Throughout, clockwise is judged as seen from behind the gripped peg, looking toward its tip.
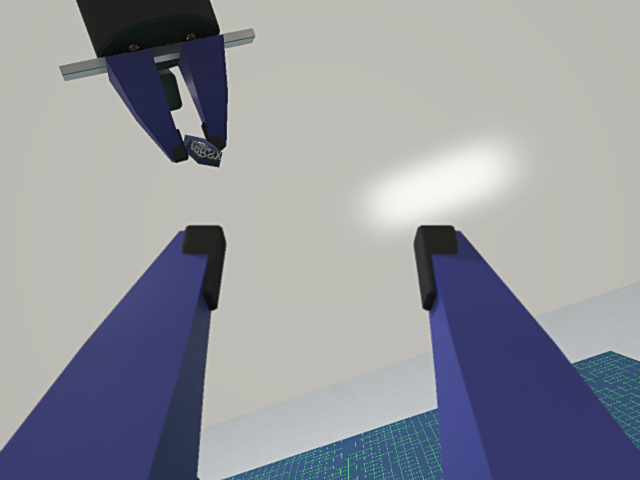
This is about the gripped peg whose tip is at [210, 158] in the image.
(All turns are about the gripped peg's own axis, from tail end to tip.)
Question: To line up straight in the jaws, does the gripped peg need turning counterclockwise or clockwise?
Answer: Clockwise
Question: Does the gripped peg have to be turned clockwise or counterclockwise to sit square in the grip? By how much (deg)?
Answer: Clockwise, 26.2°
